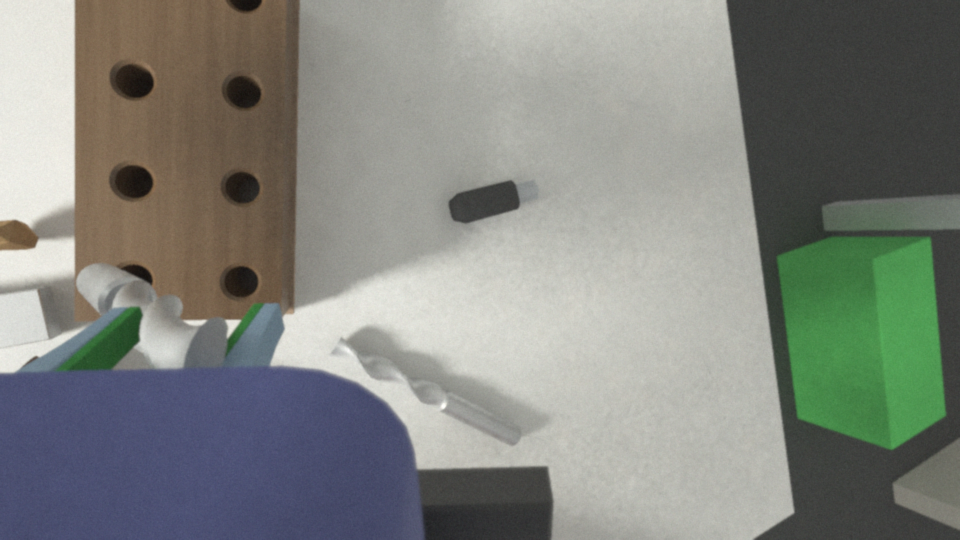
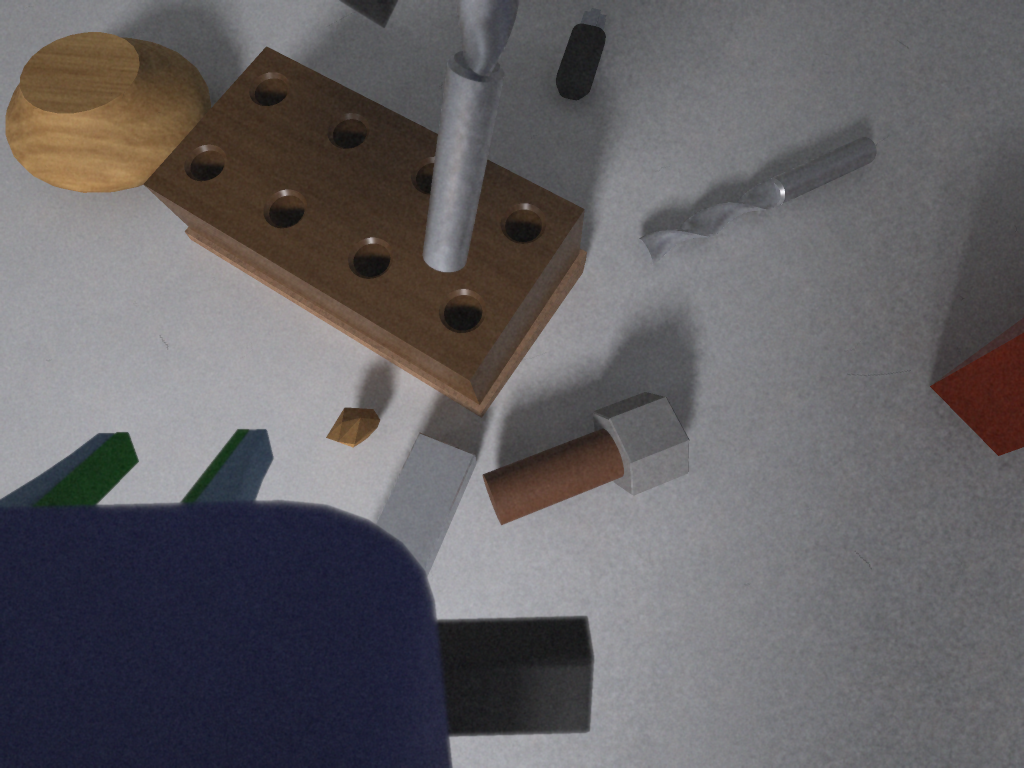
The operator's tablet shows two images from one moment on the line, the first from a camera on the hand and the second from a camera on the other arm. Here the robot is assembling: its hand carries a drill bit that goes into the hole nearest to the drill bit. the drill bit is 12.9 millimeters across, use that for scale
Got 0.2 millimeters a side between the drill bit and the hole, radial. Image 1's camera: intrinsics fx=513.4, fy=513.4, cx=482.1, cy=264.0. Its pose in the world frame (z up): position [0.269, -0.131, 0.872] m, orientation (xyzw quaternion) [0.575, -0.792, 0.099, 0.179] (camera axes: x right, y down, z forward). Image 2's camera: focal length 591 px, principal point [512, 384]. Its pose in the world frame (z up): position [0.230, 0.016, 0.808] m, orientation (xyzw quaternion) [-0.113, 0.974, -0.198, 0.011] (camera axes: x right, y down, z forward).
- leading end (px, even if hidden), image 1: [100, 281]
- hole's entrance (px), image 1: [132, 281]
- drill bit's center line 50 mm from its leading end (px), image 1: [124, 299]
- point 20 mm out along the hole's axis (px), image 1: [111, 285]
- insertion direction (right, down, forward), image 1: [-0.27, -0.05, 0.96]
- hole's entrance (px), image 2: [462, 310]
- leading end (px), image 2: [444, 260]
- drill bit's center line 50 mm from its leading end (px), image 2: [472, 92]
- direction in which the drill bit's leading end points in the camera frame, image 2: [-0.22, 0.61, 0.76]
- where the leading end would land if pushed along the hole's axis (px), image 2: [458, 305]
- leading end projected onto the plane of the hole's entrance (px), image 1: [135, 275]
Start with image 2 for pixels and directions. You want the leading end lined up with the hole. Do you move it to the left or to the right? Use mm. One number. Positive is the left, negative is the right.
-1
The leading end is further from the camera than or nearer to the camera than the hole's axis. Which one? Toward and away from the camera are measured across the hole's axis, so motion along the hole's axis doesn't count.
further
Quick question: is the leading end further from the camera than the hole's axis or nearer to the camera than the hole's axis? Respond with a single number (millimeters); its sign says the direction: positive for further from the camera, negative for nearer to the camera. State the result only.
+2
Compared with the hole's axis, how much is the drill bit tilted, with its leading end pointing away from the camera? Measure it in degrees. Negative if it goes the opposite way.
-17
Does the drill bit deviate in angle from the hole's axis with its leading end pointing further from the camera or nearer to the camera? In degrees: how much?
nearer, 17°
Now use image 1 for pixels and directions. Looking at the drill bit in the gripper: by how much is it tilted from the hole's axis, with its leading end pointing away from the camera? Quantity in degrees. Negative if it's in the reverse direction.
+26
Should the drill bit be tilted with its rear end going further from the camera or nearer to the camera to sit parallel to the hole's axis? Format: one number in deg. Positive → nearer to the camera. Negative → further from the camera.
-26
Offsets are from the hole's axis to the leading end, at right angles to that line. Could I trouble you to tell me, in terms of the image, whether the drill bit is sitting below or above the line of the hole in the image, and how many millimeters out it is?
Above, 2 mm
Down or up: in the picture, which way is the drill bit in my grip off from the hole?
up
